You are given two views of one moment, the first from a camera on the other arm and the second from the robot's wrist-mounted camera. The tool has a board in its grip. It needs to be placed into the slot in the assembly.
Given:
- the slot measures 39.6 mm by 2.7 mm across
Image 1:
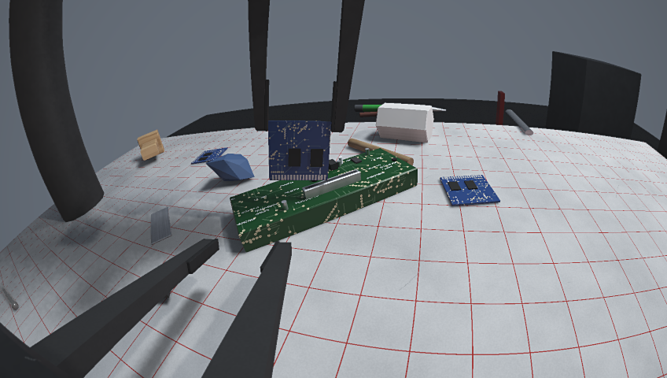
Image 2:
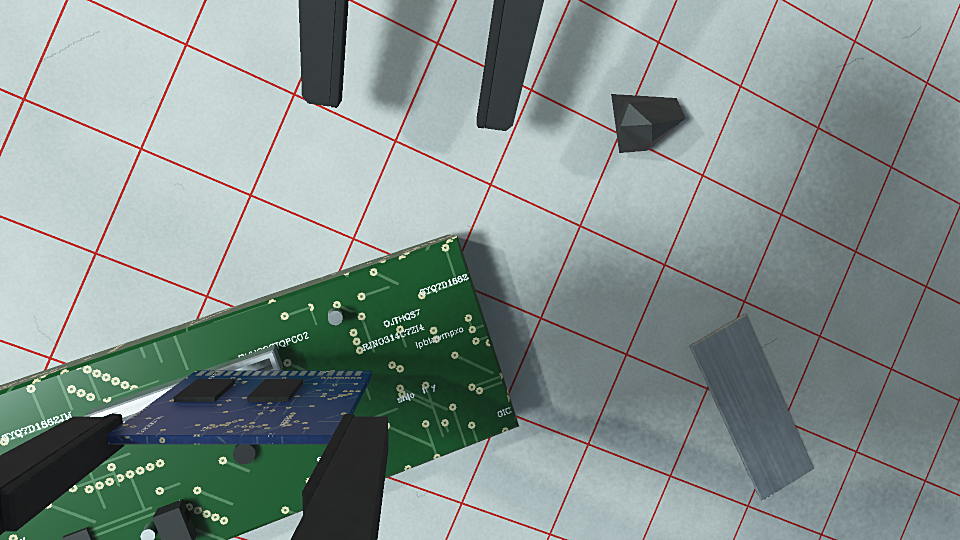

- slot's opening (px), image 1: [331, 179]
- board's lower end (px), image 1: [298, 179]
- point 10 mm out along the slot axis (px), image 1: [329, 166]
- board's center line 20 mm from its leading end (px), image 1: [299, 150]
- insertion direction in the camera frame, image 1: [0.13, 0.85, 0.51]
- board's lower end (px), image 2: [283, 373]
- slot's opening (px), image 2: [184, 394]
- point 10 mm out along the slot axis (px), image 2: [175, 405]
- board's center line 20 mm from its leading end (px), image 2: [256, 403]
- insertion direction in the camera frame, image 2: [-0.20, -0.08, 0.98]
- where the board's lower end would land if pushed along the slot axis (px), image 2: [285, 367]
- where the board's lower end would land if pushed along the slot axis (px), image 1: [300, 188]
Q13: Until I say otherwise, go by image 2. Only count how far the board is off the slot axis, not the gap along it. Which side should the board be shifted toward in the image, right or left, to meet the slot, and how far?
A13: Left, 22 mm
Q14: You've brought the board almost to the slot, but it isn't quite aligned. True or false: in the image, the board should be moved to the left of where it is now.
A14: True
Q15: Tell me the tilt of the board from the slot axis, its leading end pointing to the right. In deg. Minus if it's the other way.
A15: +12
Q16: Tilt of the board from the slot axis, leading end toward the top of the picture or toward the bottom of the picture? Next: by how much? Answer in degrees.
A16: up, 4°
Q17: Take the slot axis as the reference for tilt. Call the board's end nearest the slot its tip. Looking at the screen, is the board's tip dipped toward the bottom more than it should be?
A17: No
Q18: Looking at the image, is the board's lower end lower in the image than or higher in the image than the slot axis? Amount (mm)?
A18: higher, 5 mm
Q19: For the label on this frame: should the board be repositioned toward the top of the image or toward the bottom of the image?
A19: Bottom
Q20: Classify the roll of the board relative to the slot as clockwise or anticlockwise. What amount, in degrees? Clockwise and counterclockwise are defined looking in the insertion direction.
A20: clockwise, 18°
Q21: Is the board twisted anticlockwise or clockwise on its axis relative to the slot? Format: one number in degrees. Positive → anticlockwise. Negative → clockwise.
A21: -18
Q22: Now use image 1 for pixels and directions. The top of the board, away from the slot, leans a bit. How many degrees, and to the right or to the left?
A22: 12° to the right
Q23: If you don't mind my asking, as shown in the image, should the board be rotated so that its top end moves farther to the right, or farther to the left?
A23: Its top end should move 12° farther to the left.
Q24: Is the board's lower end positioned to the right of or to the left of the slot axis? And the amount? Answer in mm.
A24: left, 22 mm
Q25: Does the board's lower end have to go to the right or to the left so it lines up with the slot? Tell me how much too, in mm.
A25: right, 22 mm
